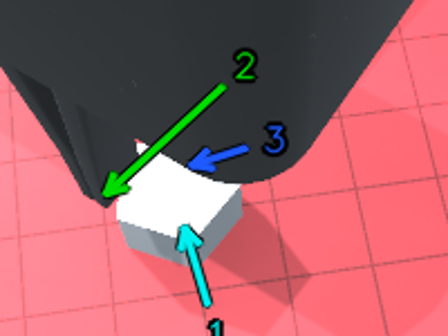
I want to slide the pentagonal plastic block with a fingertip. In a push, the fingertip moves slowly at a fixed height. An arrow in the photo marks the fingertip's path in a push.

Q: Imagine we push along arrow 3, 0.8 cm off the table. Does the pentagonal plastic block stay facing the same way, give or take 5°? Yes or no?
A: No
